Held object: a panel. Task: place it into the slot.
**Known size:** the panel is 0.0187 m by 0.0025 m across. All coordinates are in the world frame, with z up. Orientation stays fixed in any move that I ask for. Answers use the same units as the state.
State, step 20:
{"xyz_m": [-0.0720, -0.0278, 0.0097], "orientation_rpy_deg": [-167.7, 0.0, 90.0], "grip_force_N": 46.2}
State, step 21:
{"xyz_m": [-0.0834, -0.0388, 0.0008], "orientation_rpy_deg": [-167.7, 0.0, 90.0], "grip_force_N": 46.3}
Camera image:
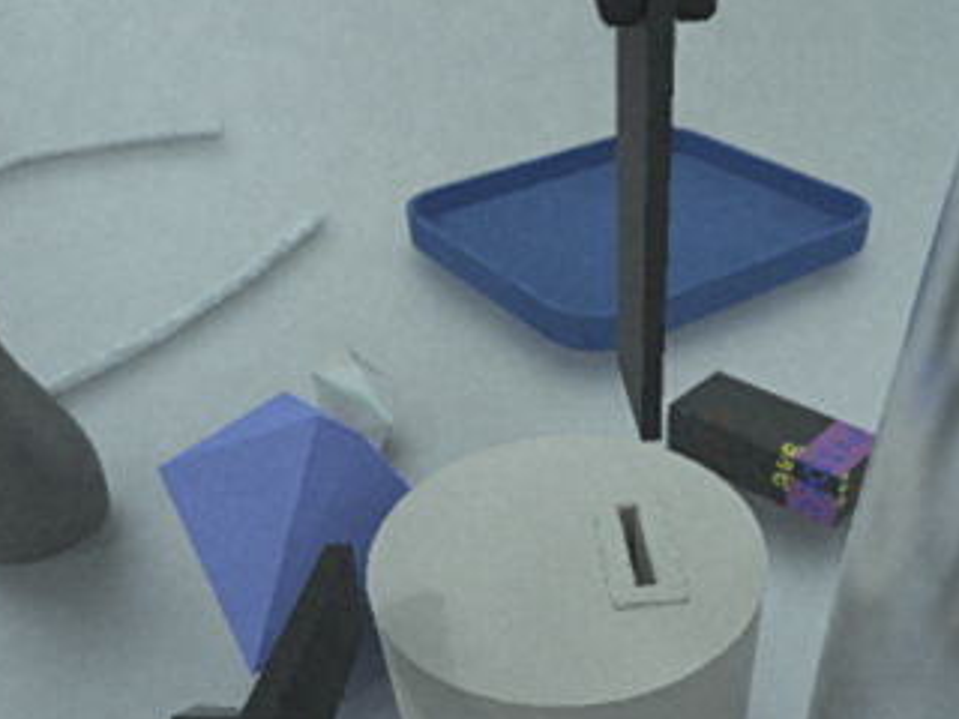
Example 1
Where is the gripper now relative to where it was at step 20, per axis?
[-0.0114, -0.0110, -0.0089]
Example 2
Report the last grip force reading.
46.3 N
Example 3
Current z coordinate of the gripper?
0.0008
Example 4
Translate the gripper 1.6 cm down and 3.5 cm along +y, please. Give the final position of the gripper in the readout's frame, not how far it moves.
[-0.0834, -0.0038, -0.0152]
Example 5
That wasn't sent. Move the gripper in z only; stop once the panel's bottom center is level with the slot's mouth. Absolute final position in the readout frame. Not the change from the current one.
[-0.0834, -0.0388, -0.0316]
